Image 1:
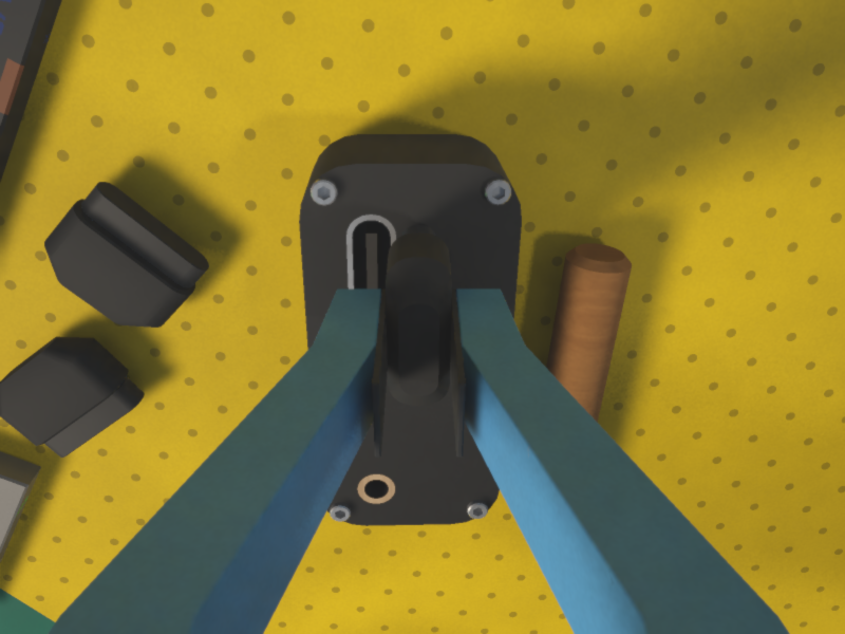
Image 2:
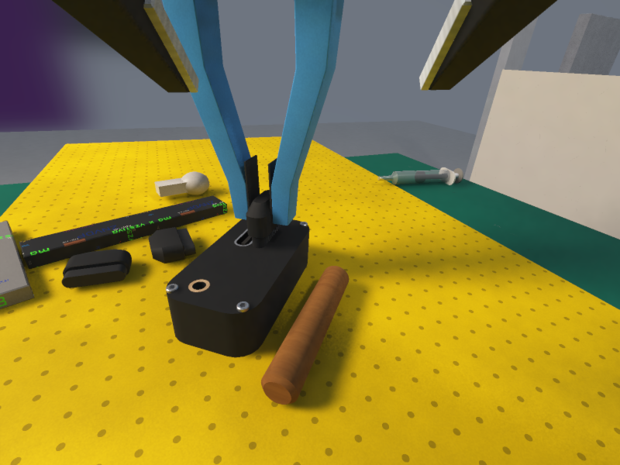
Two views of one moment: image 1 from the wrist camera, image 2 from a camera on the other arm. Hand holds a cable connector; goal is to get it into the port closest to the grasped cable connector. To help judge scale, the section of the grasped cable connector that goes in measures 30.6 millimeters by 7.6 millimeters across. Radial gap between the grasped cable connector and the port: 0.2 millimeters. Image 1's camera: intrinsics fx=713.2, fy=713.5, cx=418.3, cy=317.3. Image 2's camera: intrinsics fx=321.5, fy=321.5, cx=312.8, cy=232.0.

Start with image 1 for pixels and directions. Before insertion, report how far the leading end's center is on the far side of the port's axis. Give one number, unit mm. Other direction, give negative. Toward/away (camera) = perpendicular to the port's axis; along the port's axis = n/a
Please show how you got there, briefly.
Image 1: leading end at (418, 291), port at (372, 288)
Image 2: leading end at (267, 235), port at (252, 232)
Let g be the gap along the axis, d the offset away from image 1's camera, and s the offset to the right in image 1
s ≈ 10.0 mm
In image 1 it looks 0.1 mm out along the axis: 0.42 g + 0.9 d - 0.07 s = 0.1
In image 2 it looks -1.9 mm out along the axis: 0.88 g - 0.43 d - 0.21 s = -1.9
Solving: g = 0.5 mm, d = 0.6 mm
Answer: 0.6

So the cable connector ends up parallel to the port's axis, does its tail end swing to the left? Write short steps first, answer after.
Leading end at (418, 291)
20 mm back along its center line: (418, 337)
If it were straight, that would be at (422, 335)
The difference has a component of 4.1 px to the left
At about 5.23 px/mm, that's 4.1 / 5.23 = 0.8 mm
Its tail end leans asin(0.8 / 20) = 2° that way, so its leading end points to the right
Answer: No

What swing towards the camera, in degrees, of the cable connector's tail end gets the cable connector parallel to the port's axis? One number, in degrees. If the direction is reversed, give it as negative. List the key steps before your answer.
If it were straight, the cable connector would be seen about 25° from end-on
It's seen about 26° from end-on
Its tail end leans 26 - 25 = 1° further from the camera, so its leading end points nearer to the camera
Answer: 1

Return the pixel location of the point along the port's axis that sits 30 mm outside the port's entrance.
(369, 359)

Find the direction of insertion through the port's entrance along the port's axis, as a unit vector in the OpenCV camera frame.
[-0.04, -0.46, 0.89]

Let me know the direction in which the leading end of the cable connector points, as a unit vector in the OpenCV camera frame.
[0.00, -0.47, 0.88]

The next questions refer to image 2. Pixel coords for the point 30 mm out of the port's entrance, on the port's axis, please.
(250, 186)

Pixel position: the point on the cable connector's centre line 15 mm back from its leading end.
(265, 212)

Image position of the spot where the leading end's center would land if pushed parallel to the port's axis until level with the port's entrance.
(267, 236)

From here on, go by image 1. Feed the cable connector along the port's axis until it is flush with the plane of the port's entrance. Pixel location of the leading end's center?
(418, 290)

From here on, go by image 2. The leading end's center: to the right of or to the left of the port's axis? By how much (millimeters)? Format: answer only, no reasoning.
8.8 mm right
